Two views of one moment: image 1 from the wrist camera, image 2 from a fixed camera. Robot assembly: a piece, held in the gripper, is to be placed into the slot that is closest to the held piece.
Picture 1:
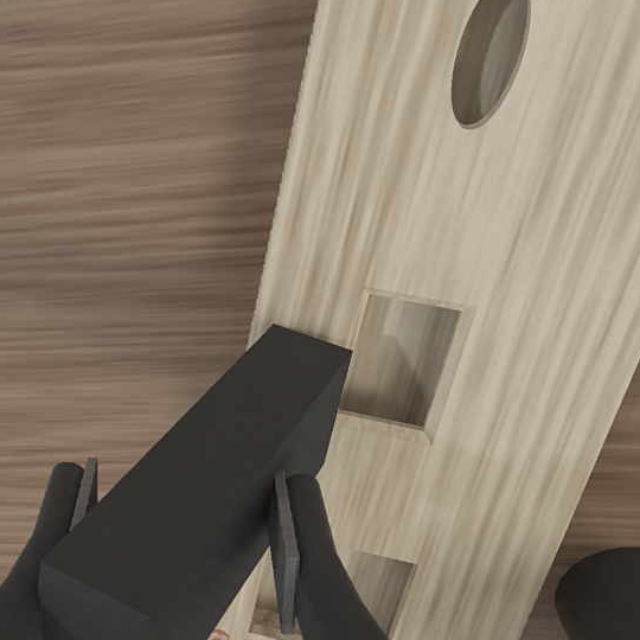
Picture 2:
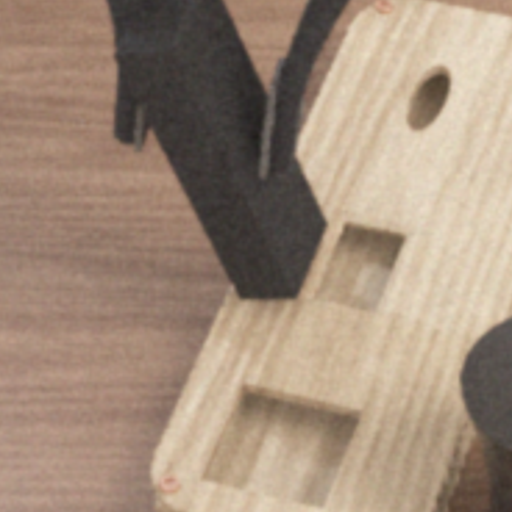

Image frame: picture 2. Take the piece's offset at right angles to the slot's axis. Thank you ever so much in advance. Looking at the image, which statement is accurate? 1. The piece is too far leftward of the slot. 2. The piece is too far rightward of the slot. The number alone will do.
1

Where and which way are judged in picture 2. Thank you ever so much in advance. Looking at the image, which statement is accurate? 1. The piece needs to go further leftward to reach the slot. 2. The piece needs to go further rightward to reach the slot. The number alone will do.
2

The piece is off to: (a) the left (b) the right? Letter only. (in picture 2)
a

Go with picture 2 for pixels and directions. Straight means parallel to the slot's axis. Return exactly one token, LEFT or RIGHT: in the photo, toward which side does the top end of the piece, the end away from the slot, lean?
LEFT

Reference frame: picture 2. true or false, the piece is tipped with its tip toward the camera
true

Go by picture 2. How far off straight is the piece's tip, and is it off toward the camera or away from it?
7°, toward the camera

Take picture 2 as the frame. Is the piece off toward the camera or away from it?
toward

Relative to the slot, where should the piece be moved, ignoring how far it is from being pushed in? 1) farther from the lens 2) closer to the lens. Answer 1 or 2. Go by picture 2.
1

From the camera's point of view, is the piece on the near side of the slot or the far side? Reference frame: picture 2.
The near side.

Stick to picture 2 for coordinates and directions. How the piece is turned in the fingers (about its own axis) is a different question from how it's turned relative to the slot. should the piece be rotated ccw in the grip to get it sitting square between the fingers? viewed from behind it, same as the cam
yes

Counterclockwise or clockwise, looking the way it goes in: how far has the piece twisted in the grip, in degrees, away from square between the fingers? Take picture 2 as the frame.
clockwise, 7 degrees
